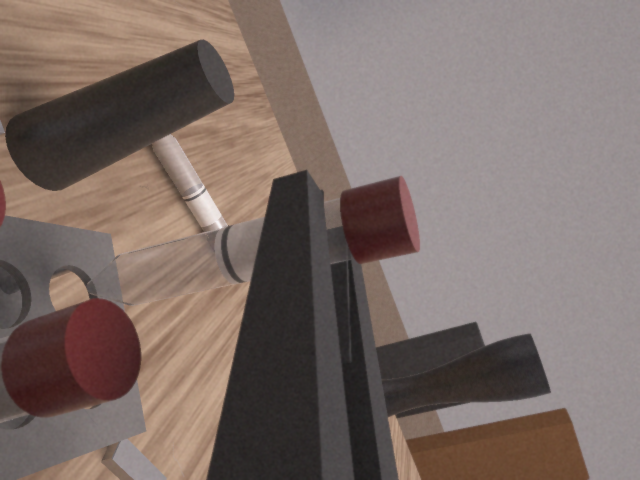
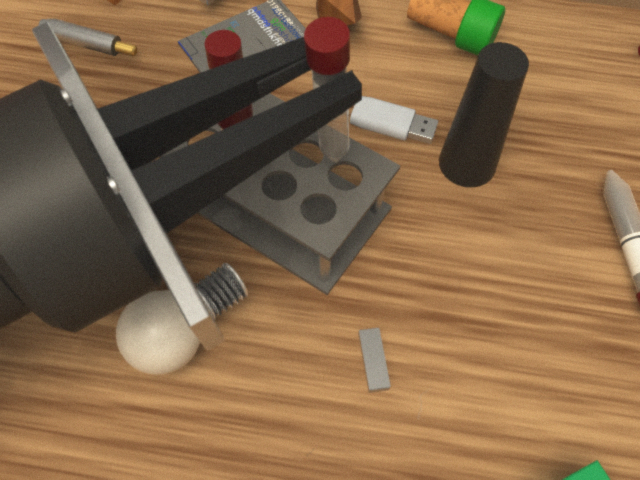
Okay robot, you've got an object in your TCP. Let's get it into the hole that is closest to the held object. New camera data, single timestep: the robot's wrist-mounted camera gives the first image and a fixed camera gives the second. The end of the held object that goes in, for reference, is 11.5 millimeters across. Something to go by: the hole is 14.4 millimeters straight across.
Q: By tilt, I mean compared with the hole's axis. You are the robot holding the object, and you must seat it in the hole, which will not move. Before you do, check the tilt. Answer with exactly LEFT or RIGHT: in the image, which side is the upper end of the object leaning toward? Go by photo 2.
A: LEFT

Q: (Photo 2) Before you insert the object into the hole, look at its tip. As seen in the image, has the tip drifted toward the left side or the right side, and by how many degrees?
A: The right side, 4 degrees

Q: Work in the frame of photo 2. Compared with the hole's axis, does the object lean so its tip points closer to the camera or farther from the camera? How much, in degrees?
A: Farther, 4°

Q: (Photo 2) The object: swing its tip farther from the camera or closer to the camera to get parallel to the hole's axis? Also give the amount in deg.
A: Closer, 4°

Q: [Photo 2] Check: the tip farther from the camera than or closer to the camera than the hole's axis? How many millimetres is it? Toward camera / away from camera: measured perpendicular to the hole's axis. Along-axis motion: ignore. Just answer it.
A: Farther, 1.3 mm

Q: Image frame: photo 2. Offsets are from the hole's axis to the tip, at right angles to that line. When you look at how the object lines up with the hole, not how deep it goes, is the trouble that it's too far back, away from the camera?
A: Yes

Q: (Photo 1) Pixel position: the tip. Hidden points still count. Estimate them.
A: (91, 287)

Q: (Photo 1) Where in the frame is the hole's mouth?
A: (74, 294)

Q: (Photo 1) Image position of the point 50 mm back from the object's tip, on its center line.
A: (297, 239)

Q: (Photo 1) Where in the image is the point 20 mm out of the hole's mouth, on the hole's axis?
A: (144, 270)

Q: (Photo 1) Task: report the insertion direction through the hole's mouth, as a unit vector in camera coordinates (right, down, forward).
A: [-0.91, 0.30, 0.28]

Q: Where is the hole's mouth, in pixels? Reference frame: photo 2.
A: (345, 175)

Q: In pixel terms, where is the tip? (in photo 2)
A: (335, 159)

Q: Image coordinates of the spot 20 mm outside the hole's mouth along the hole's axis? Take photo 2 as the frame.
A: (347, 146)

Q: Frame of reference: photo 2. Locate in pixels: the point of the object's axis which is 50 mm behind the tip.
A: (329, 79)

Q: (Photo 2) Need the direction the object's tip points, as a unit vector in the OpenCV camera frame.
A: [0.05, 0.42, 0.91]

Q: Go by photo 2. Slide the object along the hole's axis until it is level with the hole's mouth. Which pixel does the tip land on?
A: (334, 172)

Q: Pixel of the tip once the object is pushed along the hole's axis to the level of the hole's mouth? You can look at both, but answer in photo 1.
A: (60, 298)
